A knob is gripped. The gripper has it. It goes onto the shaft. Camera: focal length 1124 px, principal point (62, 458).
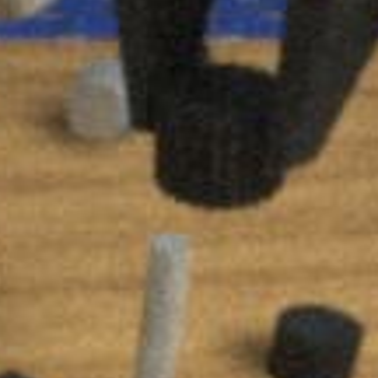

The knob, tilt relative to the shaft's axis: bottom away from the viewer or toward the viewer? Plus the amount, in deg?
Away, 9°
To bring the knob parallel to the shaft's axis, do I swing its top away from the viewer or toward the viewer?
Away
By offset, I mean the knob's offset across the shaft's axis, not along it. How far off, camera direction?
11 mm too far from the camera.
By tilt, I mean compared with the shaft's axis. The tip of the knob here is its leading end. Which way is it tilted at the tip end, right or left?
right
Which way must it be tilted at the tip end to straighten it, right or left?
left
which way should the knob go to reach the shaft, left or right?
left
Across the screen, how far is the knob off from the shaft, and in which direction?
6 mm to the right
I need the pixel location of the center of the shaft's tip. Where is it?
(171, 244)
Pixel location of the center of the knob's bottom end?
(218, 176)
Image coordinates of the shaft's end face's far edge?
(173, 235)
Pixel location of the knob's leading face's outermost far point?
(221, 146)
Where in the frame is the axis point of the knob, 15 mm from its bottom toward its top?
(224, 94)
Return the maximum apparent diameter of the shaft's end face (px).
42 px
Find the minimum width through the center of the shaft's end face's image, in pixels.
18 px
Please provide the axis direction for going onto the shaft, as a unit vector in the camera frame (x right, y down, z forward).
[-0.07, 0.81, 0.58]
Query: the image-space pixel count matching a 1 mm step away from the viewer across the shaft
2.5
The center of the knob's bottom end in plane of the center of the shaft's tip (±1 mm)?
No
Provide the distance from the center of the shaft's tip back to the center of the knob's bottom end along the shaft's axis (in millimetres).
9 mm
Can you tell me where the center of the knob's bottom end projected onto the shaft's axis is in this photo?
(178, 196)
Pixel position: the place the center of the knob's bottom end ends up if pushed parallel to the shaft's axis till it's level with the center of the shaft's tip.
(211, 223)
